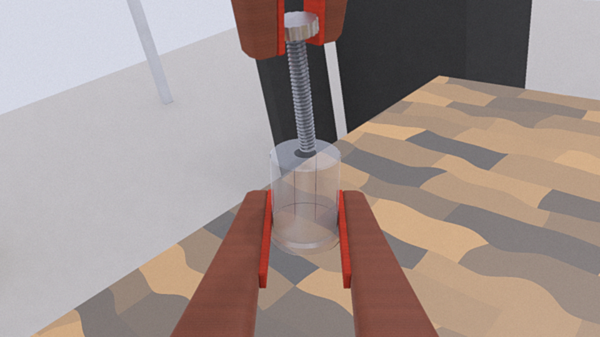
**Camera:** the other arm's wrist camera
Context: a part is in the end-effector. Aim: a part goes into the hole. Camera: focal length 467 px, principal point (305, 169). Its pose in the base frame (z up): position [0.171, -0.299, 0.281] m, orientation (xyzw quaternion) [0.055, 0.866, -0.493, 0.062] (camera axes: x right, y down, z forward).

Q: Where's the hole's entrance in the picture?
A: (305, 152)
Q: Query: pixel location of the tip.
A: (307, 148)
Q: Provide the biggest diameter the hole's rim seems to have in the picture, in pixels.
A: 23
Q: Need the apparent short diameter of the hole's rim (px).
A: 10
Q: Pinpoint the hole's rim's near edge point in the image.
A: (305, 158)
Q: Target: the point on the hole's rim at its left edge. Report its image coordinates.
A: (293, 152)
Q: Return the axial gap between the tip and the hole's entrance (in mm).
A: 2.6
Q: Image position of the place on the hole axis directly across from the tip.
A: (305, 143)
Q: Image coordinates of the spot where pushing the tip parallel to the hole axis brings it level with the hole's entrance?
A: (307, 157)
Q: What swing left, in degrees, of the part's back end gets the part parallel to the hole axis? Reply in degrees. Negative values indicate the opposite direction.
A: -5.7
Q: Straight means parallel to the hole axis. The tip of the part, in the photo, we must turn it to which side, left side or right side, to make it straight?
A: left
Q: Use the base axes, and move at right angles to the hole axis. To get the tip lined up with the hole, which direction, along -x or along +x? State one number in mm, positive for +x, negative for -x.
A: 0.5
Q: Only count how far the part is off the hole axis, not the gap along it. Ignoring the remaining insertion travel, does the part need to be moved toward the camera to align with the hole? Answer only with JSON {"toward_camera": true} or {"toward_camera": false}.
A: {"toward_camera": false}
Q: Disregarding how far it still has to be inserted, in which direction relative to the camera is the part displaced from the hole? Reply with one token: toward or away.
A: toward
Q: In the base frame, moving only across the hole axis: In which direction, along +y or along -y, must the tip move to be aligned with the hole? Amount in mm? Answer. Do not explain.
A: 2.6 mm -y
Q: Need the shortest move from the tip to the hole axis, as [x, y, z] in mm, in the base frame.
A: [0.5, -2.6, 0.0]
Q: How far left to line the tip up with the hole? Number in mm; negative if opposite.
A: 0.6
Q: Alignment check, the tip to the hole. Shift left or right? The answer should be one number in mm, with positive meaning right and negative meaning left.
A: -0.6
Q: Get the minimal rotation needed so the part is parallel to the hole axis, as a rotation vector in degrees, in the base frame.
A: [6, -6, 1]
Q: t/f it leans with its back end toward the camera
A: true
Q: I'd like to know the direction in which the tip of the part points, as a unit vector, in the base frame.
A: [0.06, -0.08, -0.99]
